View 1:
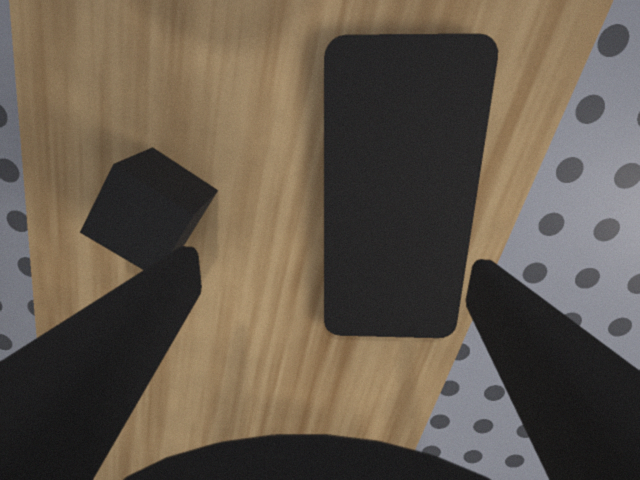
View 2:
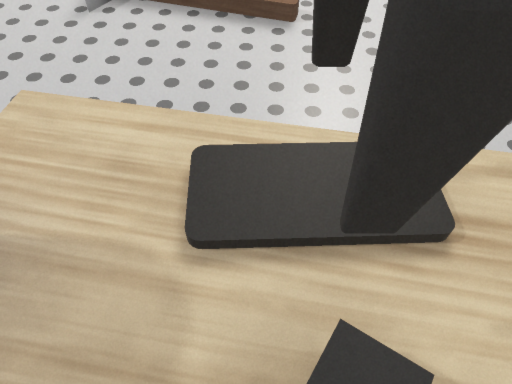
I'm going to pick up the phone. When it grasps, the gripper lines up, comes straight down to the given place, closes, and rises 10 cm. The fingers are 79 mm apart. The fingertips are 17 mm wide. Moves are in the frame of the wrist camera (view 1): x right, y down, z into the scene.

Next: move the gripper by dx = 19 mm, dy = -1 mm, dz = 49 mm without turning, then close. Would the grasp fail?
Yes.

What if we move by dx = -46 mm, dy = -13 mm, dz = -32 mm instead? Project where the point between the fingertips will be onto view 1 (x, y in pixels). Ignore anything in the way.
(126, 231)

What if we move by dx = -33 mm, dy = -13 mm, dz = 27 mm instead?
(238, 234)
